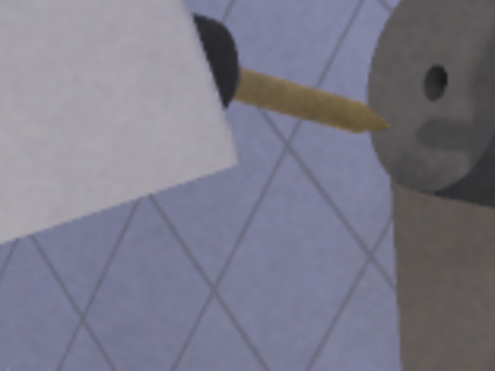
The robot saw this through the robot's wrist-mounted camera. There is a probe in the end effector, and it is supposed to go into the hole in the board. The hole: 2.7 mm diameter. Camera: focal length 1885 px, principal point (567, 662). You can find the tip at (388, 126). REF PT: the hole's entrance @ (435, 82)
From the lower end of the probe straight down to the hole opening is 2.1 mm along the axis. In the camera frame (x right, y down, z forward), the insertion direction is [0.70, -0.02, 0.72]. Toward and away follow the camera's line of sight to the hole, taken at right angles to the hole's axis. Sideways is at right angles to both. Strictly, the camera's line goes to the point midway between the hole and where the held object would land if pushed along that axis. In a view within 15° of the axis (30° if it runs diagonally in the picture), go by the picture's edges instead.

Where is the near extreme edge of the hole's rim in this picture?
(446, 85)

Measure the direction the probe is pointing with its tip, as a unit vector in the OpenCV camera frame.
[0.60, -0.04, 0.80]

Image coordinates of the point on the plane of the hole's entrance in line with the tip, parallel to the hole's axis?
(409, 131)

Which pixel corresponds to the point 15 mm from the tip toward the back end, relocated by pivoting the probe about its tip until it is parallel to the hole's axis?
(224, 86)

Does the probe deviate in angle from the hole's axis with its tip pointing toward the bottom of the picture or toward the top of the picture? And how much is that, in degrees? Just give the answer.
down, 1°

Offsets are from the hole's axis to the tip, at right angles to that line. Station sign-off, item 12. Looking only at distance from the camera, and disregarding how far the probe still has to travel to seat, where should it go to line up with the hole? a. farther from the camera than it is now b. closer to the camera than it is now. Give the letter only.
b

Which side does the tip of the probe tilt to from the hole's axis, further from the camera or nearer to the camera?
further
